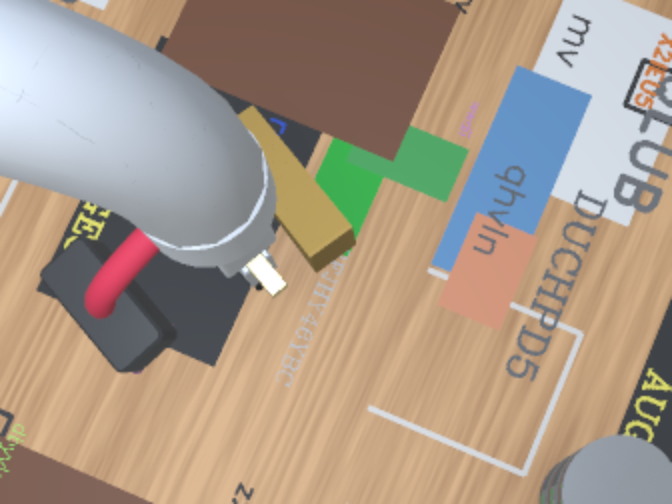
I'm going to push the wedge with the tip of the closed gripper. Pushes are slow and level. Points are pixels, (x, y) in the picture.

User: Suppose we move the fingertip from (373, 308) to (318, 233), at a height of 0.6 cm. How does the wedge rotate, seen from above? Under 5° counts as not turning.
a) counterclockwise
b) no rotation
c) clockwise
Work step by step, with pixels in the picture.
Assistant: In the picture, it goes mostly up.
The center of mass is at (297, 202). Projected to the push's height, it's at (298, 206).
The push's line passes through the center of mass.
Pushing up, through the center of mass, slides it with almost no turn.
Answer: b
